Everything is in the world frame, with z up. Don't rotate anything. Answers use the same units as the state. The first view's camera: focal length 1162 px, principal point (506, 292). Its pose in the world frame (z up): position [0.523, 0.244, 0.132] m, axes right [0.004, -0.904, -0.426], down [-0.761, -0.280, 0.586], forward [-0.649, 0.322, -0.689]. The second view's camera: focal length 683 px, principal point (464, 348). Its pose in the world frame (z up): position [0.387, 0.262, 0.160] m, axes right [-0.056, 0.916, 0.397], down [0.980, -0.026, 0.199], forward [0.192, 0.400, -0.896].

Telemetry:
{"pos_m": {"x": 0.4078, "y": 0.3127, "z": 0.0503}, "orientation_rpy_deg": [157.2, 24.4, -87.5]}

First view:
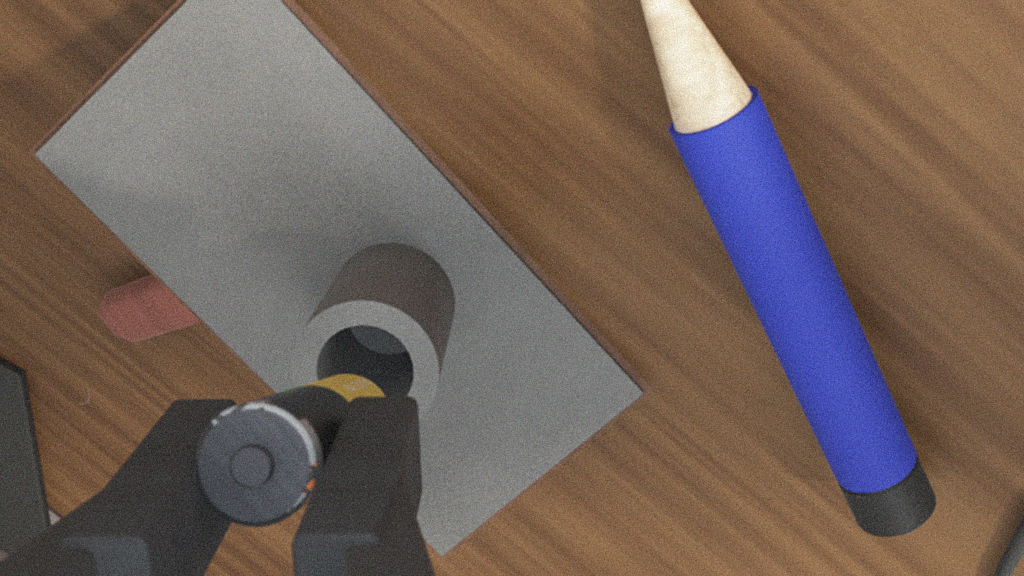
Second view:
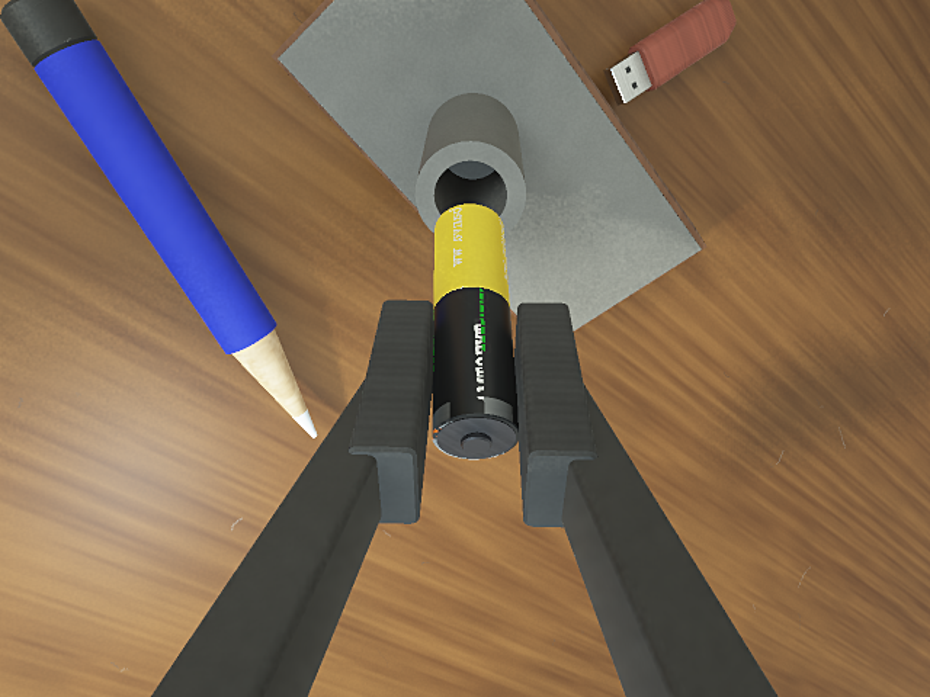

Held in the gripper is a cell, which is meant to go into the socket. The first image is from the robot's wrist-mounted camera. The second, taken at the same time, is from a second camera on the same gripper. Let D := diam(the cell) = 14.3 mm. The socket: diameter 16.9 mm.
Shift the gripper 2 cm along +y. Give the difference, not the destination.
{"x": 0.0000, "y": 0.0200, "z": 0.0000}

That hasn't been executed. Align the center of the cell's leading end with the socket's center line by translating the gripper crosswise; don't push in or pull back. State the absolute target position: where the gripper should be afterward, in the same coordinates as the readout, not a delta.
{"x": 0.4085, "y": 0.3128, "z": 0.0500}
